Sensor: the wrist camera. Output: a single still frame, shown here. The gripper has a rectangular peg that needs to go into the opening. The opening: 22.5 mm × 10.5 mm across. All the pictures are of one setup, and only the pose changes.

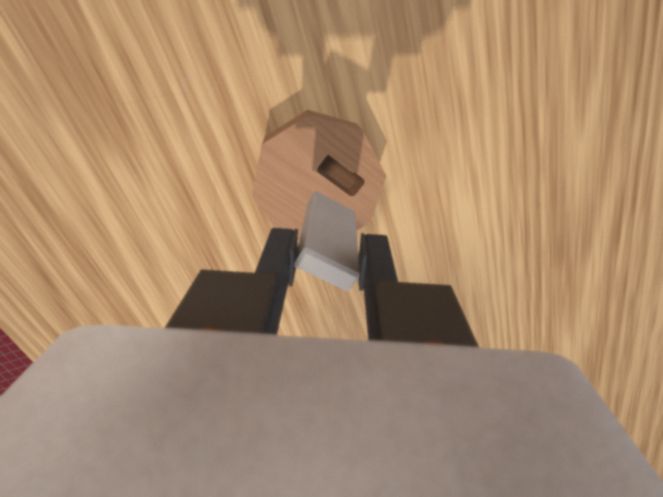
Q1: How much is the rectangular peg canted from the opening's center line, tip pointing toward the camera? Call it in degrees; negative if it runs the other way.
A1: 0

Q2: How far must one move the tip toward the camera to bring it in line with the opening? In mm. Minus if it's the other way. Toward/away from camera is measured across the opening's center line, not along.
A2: 6.5

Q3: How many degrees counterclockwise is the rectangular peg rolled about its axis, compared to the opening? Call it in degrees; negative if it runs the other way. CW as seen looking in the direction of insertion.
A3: 9

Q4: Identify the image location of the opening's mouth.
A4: x=341, y=176

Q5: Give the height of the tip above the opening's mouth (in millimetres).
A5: 17.5 mm

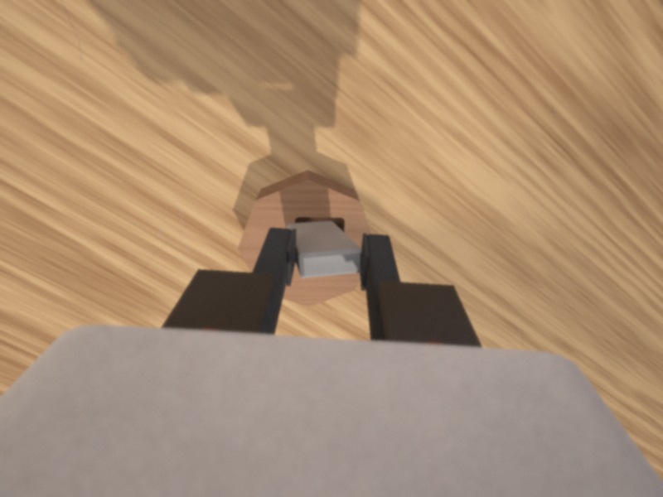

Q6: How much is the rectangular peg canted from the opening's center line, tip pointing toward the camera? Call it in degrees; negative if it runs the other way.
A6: -9

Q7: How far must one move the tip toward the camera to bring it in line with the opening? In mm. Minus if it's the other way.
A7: -0.4

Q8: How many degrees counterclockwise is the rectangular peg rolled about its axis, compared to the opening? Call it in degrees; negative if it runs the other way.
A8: 2

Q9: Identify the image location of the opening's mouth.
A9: x=319, y=228

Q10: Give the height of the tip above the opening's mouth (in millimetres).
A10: 3.7 mm

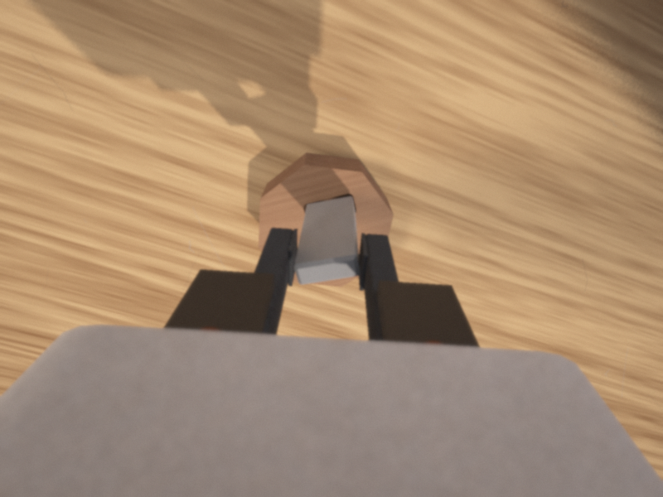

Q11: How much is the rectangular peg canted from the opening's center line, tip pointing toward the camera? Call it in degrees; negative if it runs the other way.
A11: 0

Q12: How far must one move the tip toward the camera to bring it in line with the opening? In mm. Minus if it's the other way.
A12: -1.8

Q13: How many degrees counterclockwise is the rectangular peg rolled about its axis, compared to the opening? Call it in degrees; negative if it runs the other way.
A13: -3

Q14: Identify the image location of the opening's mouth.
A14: x=330, y=209

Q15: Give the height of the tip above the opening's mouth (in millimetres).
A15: 2.2 mm

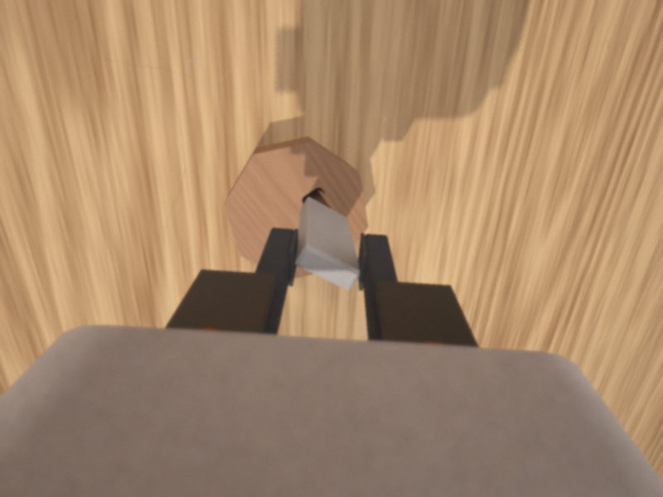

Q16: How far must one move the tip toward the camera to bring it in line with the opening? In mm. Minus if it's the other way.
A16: 0.1

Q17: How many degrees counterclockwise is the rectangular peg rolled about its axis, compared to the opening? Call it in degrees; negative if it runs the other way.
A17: 26

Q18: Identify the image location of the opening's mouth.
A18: x=324, y=212

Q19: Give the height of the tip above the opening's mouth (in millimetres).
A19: 1.3 mm

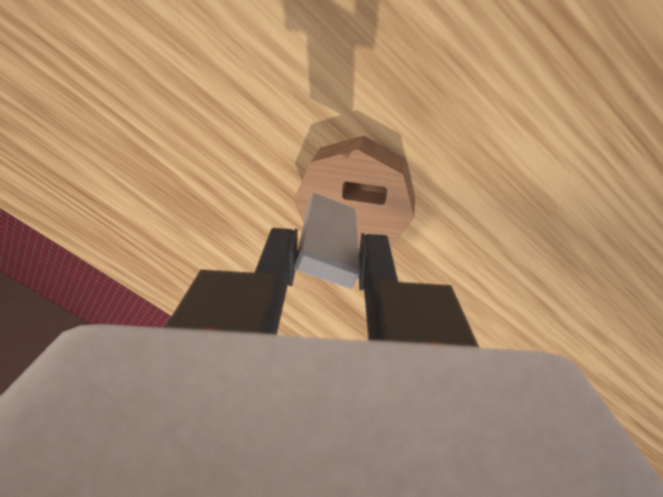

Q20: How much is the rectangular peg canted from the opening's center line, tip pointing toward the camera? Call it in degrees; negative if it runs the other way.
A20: -10

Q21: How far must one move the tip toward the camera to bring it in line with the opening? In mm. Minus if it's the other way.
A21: -3.5

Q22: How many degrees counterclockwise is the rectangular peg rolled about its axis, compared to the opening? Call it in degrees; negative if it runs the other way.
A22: -19

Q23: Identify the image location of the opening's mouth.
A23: x=364, y=193

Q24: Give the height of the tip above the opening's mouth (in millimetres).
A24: 28.6 mm

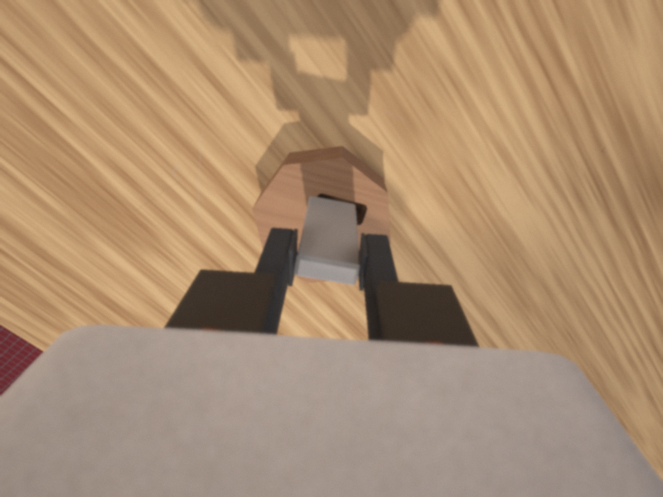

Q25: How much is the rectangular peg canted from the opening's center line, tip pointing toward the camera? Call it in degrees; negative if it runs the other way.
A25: 0

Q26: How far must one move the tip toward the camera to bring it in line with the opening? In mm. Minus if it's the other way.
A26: -0.9

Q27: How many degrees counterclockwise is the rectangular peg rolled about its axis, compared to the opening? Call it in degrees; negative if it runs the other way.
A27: 4

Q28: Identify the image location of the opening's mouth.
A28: x=340, y=209

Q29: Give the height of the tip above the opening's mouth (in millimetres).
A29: 0.1 mm
